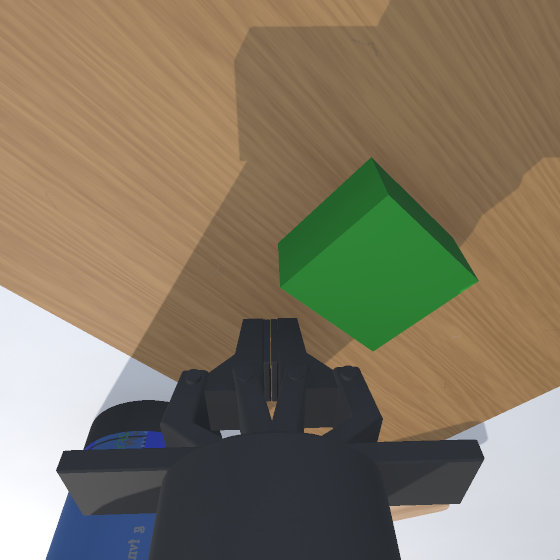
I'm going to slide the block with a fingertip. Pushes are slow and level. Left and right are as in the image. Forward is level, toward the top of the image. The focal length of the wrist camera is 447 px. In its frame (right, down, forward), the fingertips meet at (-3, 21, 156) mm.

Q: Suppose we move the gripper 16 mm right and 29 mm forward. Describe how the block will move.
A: It slides, and turns clockwise by about 20° (seen from above).

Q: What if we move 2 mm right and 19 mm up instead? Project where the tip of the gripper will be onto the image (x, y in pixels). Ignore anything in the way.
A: (276, 380)

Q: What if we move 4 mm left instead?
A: (257, 339)
